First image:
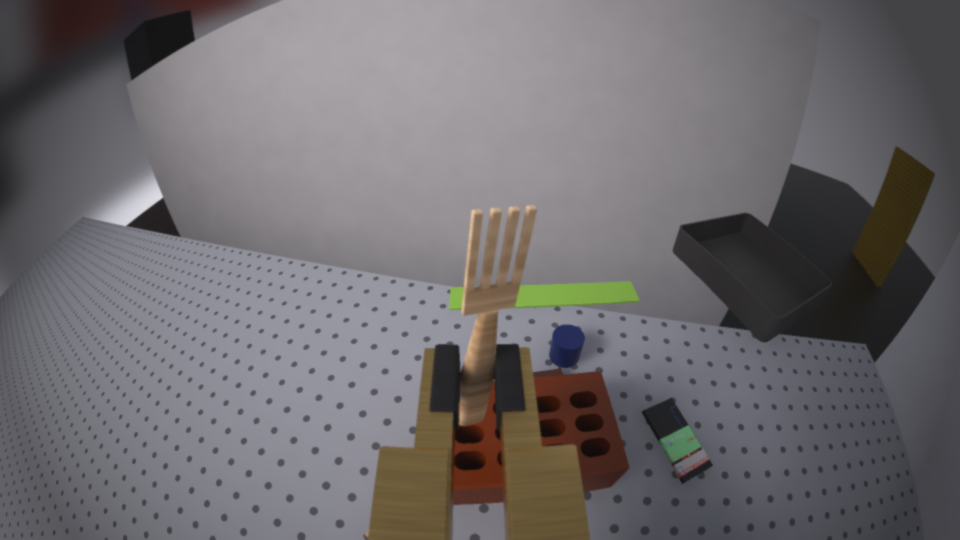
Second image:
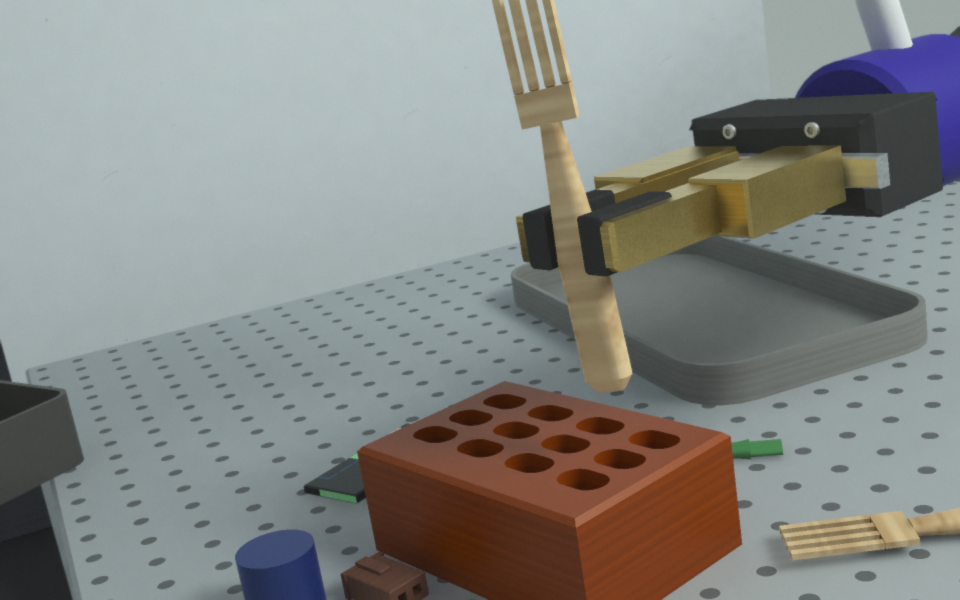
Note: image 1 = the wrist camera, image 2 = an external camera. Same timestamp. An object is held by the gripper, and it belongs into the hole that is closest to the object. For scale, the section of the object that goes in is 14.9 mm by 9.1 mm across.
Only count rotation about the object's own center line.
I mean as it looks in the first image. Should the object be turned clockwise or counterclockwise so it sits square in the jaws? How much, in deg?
Clockwise, 19°
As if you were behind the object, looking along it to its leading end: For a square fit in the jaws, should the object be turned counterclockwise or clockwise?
Clockwise
